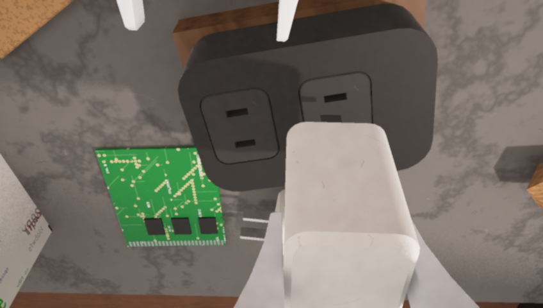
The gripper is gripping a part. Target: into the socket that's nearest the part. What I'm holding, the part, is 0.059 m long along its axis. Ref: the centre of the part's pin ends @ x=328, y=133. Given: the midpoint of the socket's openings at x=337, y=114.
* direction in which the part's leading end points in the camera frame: [0.04, -0.60, 0.80]
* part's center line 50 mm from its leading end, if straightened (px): x=352, y=257
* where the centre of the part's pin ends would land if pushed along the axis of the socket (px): x=325, y=119
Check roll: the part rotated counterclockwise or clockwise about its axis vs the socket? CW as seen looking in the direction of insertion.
clockwise
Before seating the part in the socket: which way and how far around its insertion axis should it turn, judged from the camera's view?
counterclockwise 10°
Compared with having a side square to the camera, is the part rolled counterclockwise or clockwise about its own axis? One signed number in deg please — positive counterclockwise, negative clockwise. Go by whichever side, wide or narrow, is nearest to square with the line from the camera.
-10
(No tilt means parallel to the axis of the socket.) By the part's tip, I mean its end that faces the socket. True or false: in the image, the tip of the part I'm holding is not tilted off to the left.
True
